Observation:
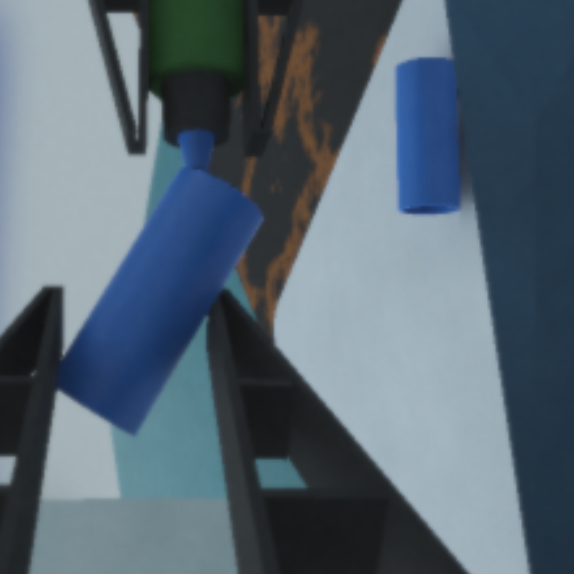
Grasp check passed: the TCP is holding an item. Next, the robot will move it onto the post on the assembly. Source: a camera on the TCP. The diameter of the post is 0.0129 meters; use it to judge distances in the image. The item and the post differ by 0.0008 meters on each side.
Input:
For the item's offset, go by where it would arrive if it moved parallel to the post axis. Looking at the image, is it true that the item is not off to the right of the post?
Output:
No
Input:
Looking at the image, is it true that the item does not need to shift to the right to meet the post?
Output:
Yes
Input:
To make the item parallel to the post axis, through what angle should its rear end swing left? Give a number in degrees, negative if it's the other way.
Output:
-31
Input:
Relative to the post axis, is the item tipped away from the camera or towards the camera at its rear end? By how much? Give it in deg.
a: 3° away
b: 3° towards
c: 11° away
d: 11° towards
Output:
a
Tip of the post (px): (196, 171)
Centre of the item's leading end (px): (221, 193)
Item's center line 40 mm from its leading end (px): (97, 399)
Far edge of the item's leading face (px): (221, 207)
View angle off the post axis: 69°
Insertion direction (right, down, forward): [0.01, -0.95, 0.31]
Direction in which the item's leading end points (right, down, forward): [0.52, -0.84, 0.18]
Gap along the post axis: 4.3 mm
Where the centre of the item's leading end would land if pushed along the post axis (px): (220, 170)
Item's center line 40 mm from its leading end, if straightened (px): (225, 435)
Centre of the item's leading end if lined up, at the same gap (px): (197, 194)
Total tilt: 31°
